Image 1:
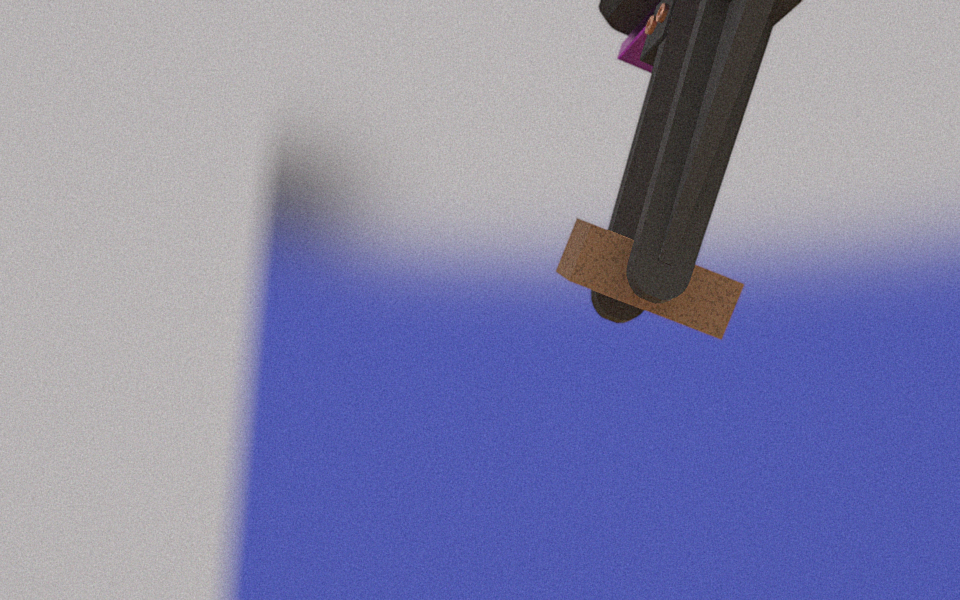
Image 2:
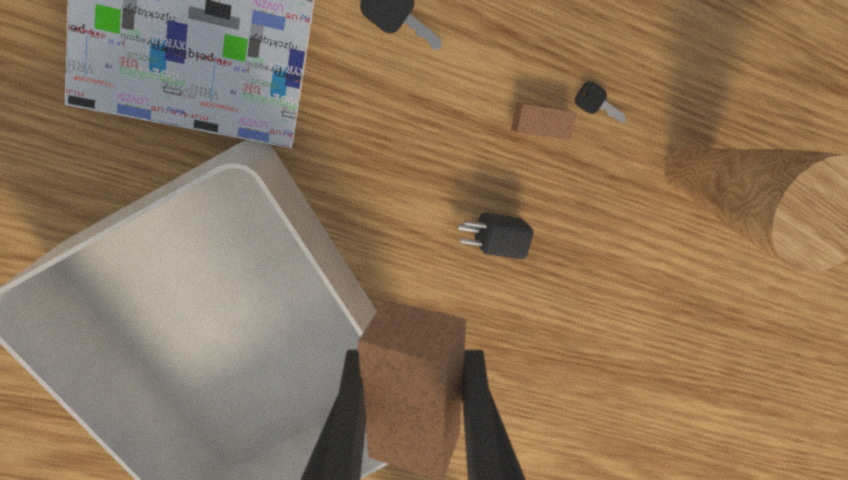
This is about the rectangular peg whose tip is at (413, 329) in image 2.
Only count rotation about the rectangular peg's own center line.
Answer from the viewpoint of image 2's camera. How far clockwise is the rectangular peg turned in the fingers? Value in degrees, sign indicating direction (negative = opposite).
+20
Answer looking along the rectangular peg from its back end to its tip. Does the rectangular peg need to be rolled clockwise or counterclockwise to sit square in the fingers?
Clockwise
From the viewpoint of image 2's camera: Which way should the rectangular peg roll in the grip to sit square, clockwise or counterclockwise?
Counterclockwise
